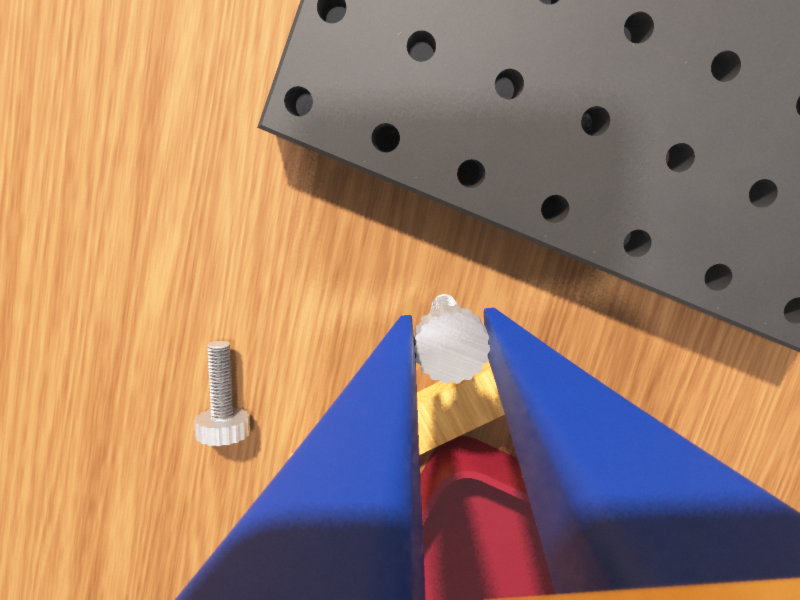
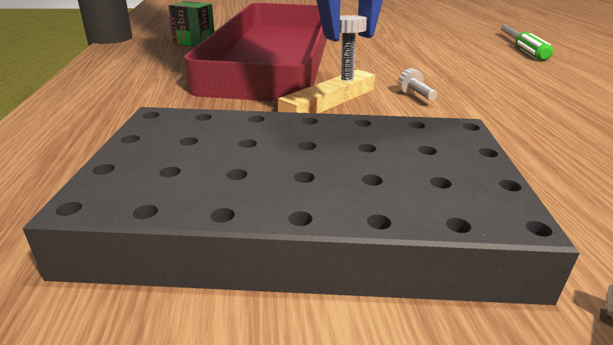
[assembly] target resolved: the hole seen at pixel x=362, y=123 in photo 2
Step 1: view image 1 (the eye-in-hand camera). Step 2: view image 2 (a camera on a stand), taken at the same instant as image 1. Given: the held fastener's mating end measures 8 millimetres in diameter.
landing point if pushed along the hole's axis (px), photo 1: (442, 299)
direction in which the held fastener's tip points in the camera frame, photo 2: [0.02, 0.89, 0.46]
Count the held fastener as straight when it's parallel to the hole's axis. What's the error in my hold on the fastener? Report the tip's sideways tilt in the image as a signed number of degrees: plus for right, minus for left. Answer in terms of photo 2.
3°
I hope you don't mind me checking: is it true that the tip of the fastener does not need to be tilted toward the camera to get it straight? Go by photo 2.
Yes
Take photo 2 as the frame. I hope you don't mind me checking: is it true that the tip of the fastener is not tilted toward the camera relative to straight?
No
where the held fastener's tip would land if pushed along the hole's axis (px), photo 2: (346, 95)
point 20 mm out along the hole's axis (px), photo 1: (477, 175)
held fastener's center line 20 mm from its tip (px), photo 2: (348, 44)
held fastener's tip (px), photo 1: (444, 306)
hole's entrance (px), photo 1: (471, 173)
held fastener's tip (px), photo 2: (347, 79)
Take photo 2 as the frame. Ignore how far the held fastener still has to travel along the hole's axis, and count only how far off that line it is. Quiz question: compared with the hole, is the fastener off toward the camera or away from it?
Away from it
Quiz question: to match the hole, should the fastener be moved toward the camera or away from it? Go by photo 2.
Toward it
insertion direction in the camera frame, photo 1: [0.02, -0.23, 0.97]
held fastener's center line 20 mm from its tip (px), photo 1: (448, 329)
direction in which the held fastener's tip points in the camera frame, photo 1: [0.01, -0.30, 0.95]
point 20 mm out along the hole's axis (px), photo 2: (366, 86)
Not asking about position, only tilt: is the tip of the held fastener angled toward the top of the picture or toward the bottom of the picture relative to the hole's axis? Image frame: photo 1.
up
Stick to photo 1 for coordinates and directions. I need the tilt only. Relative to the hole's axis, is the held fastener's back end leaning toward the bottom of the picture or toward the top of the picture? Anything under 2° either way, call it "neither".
down
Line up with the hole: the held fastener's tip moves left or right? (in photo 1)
right
